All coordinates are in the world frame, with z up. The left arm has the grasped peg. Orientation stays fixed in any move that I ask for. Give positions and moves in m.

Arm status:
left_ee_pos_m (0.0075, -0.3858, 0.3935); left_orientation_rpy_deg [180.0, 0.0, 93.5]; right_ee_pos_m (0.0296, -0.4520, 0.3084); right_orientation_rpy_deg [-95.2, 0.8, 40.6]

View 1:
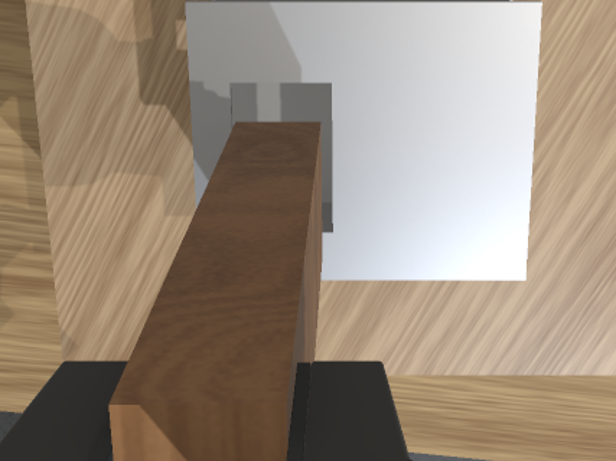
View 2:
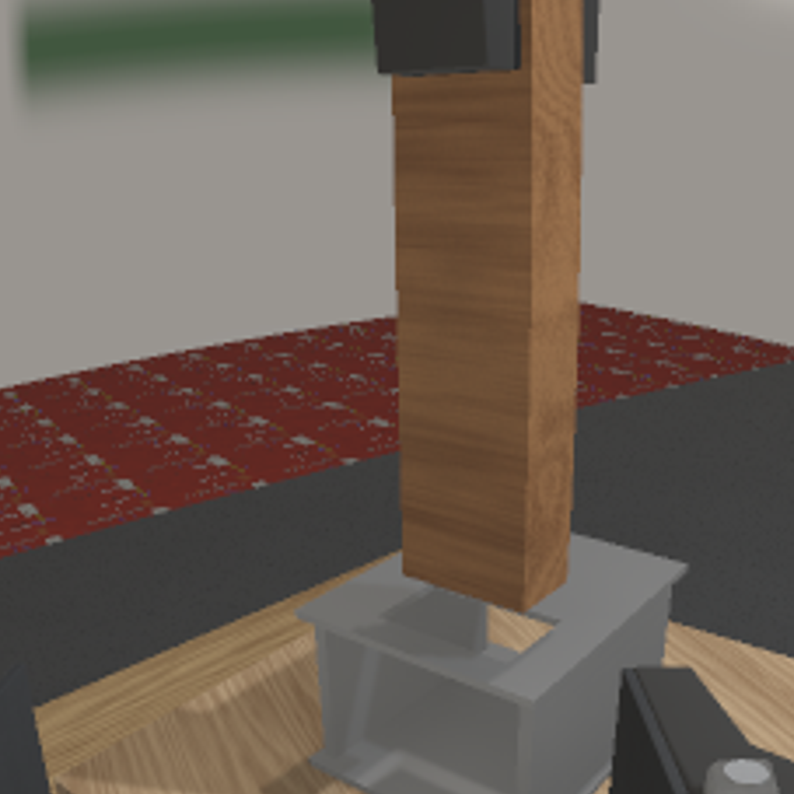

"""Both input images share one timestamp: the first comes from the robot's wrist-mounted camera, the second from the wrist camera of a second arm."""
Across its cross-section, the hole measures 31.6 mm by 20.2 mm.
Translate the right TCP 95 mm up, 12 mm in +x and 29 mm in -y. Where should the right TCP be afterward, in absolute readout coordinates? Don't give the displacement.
(0.0416, -0.4810, 0.4034)
